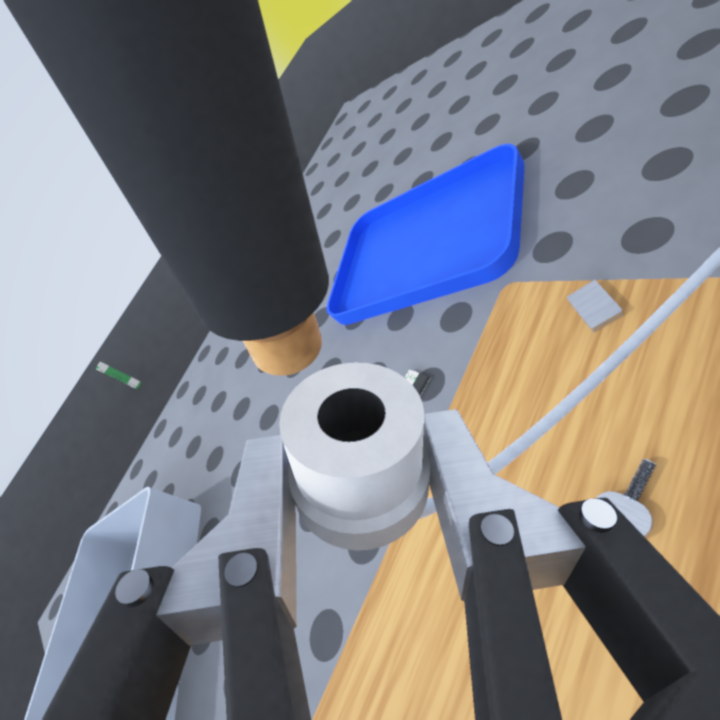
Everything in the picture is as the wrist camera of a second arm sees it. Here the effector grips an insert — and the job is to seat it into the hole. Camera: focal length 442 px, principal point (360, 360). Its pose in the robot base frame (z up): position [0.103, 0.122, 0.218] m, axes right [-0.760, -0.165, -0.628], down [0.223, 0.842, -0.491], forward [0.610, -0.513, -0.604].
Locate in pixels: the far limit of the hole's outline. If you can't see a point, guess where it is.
(345, 388)

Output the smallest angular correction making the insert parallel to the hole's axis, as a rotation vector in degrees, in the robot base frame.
[7, -2, 4]

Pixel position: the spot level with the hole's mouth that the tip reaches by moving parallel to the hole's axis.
(300, 395)

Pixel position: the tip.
(288, 348)

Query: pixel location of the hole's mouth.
(351, 413)

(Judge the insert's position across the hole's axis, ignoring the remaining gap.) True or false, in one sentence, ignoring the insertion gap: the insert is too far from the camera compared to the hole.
True, it is too far from the camera.

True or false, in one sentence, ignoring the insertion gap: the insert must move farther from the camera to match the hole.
False, it must not move farther from the camera.

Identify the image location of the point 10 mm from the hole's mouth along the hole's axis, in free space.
(345, 371)

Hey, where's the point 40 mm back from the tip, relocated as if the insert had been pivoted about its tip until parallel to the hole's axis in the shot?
(207, 35)

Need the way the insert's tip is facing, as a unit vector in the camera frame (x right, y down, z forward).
[0.14, 0.61, 0.78]

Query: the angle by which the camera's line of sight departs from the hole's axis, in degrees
39°

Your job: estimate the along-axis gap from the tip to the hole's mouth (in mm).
11.2 mm

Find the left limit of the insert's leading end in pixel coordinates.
(255, 356)

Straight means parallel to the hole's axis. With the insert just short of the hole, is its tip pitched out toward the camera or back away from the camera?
Back away from the camera

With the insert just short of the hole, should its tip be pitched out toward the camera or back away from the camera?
Out toward the camera

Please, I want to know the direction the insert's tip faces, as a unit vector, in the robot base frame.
[0.51, 0.09, -0.86]
